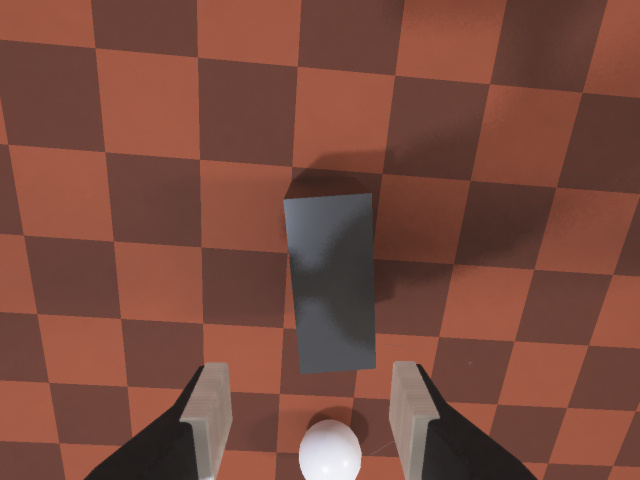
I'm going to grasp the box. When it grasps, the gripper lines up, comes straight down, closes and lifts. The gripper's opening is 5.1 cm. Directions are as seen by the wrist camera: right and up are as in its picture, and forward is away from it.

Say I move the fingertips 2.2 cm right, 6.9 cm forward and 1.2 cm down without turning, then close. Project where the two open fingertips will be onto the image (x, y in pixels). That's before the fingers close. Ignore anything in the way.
[307, 357] and [405, 356]

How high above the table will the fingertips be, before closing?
3.6 cm

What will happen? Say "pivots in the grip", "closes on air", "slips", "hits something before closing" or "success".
hits something before closing
